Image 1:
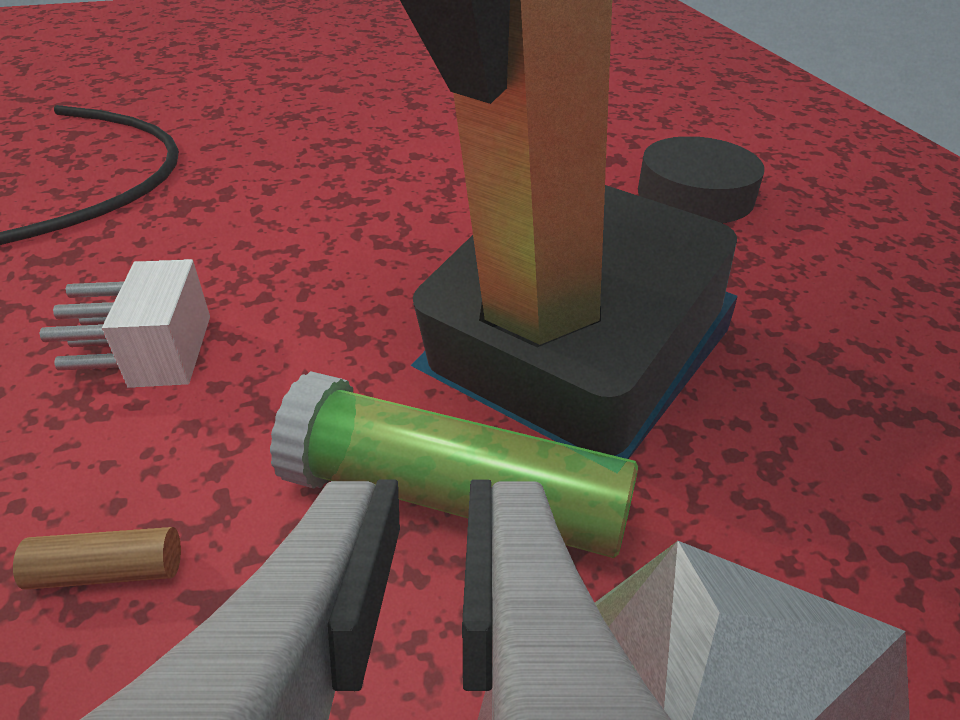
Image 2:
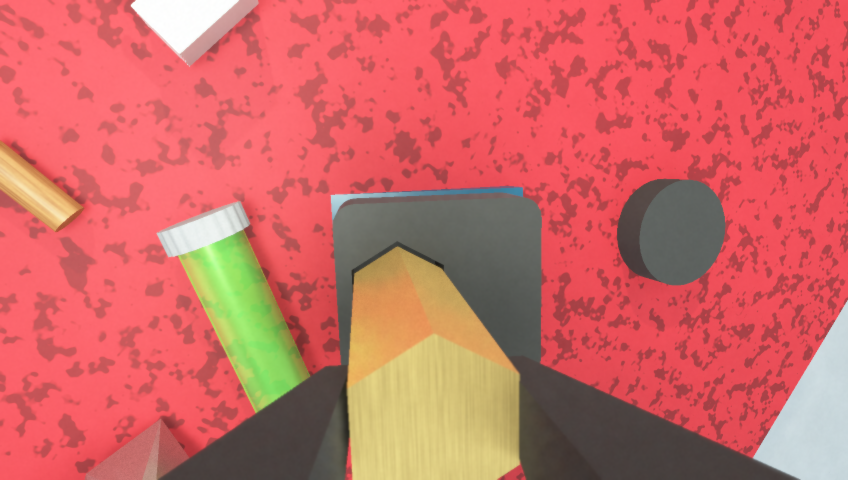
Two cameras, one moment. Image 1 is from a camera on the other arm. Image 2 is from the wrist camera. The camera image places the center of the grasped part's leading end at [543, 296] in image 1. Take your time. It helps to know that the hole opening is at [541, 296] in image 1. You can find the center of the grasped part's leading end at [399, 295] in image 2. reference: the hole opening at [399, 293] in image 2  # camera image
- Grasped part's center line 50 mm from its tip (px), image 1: [536, 154]
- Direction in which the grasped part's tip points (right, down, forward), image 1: [0.09, 0.64, 0.77]
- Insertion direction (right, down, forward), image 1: [0.09, 0.63, 0.77]
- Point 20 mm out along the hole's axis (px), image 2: [403, 308]
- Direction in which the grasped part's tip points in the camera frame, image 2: [-0.12, -0.16, 0.98]
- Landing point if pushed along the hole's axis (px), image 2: [399, 295]
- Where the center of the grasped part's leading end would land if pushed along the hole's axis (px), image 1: [543, 297]
